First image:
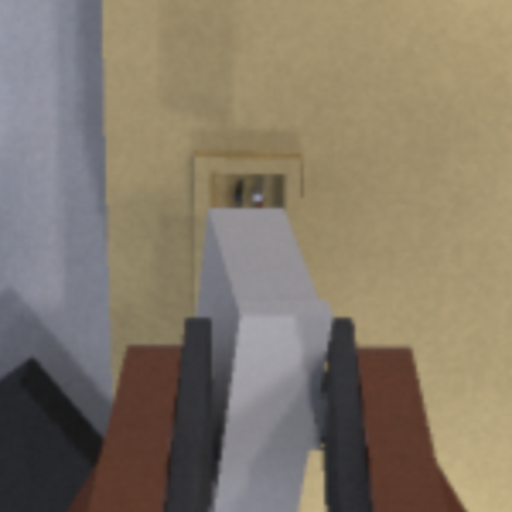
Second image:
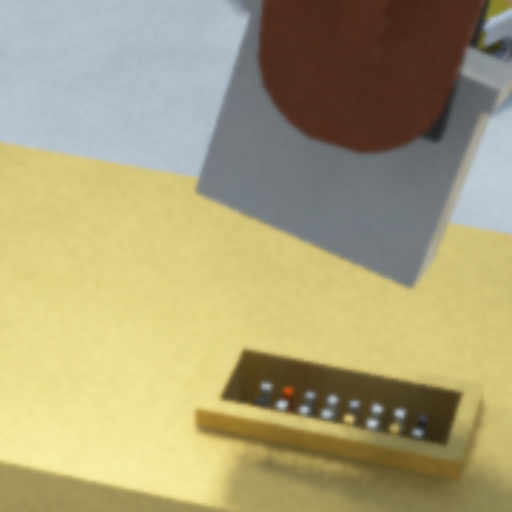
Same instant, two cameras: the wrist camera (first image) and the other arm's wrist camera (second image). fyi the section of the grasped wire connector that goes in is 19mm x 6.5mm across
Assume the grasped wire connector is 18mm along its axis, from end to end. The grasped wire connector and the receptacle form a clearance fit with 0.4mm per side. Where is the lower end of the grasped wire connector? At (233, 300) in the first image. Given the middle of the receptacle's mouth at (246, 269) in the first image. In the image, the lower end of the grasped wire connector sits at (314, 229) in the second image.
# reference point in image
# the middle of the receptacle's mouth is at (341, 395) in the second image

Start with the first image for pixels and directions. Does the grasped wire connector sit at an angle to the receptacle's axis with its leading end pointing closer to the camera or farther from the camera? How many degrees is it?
11 degrees closer

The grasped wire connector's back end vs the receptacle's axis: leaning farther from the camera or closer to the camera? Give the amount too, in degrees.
11 degrees farther

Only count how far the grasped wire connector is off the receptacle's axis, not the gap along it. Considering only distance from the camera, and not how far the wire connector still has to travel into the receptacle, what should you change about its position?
Move it farther from the camera

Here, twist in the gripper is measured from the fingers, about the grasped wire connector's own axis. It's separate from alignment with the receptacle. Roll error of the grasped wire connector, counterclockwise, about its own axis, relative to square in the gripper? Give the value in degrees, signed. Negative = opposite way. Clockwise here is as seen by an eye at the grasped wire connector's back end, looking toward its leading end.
-7

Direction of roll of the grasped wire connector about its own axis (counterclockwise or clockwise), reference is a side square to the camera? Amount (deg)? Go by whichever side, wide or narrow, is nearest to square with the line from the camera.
20 degrees clockwise

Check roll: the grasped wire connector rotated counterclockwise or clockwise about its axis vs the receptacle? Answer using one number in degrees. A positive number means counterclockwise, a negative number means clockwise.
-6

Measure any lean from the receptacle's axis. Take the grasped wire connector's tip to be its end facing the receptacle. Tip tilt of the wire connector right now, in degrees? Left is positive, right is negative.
+15°

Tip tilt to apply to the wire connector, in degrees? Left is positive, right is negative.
-15°
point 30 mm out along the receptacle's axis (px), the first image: (224, 394)
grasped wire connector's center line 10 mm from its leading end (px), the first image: (252, 367)
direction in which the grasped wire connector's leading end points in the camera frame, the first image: [-0.16, -0.49, 0.86]
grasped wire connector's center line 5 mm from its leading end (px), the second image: (333, 174)
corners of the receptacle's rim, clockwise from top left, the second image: (243, 348), (463, 392), (446, 446), (218, 399)
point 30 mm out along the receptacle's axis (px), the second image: (359, 90)
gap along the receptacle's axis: 16.8 mm
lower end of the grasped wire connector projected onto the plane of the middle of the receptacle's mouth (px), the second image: (307, 390)
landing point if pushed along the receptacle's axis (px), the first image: (244, 240)

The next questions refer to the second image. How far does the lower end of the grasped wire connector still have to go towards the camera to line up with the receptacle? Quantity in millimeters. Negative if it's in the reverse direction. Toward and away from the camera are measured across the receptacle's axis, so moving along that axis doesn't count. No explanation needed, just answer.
0.5

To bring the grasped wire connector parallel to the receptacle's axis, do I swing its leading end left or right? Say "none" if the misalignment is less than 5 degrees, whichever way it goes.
right
